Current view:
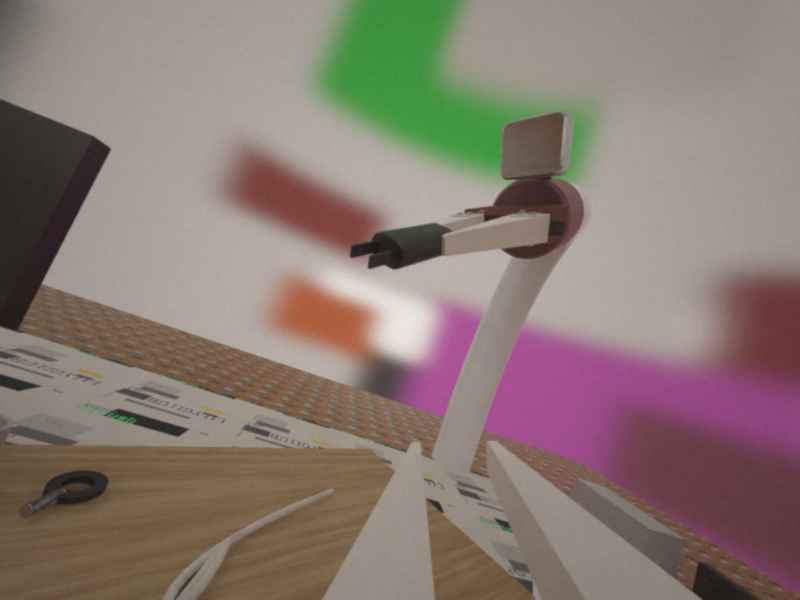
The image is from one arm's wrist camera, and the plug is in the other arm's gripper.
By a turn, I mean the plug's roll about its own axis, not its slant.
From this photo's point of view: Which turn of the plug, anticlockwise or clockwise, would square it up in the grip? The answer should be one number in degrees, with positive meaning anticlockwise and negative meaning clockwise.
18

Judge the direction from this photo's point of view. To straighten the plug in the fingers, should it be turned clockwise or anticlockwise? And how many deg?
anticlockwise, 18°
